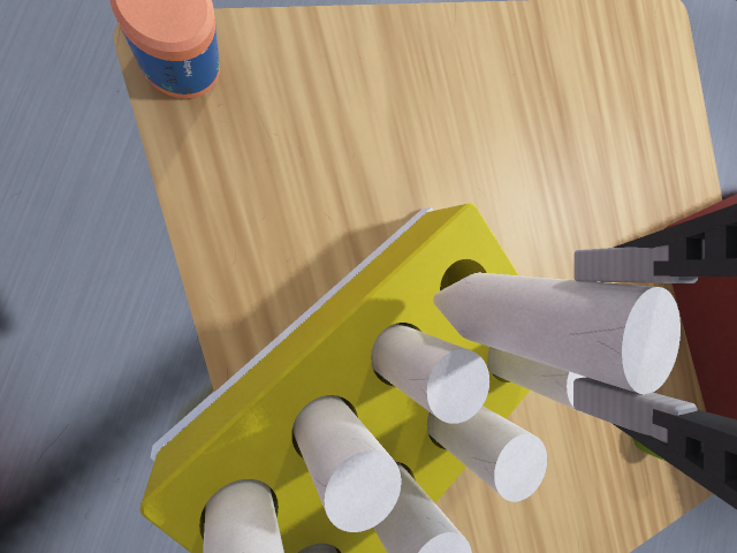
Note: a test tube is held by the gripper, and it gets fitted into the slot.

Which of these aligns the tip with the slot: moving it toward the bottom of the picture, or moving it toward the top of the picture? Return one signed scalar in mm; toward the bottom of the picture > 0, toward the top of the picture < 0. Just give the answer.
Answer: -5.8
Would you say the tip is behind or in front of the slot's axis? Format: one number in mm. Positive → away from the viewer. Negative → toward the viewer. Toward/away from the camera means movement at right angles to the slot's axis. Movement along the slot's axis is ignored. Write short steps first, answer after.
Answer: Tip at x=439, y=299, slot at x=465, y=289
Gap along the axis ≈ 11.4 mm
Pushed straight in, it lands at x=423, y=296
Its miss has a component of 40.2 px toward the viewer
Scale that way ≈ 2.03 px/mm
Offset = 40.2 / 2.03 = 19.8 mm
Final answer: -19.8
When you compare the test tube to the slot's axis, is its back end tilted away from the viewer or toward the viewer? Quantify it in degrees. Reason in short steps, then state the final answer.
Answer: Tip at x=439, y=299
50 mm back along its center line: x=560, y=322
If it were straight, that would be at x=547, y=320
The difference has a component of 14.1 px away from the viewer
At about 2.86 px/mm, that's 14.1 / 2.86 = 4.9 mm
Its back end leans asin(4.9 / 50) = 6° that way, so its tip points toward the viewer
Final answer: Away, 6°
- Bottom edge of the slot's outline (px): x=461, y=319
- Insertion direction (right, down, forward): [-0.37, -0.05, 0.93]
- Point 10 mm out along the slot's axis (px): x=481, y=291
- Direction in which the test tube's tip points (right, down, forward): [-0.46, -0.07, 0.89]
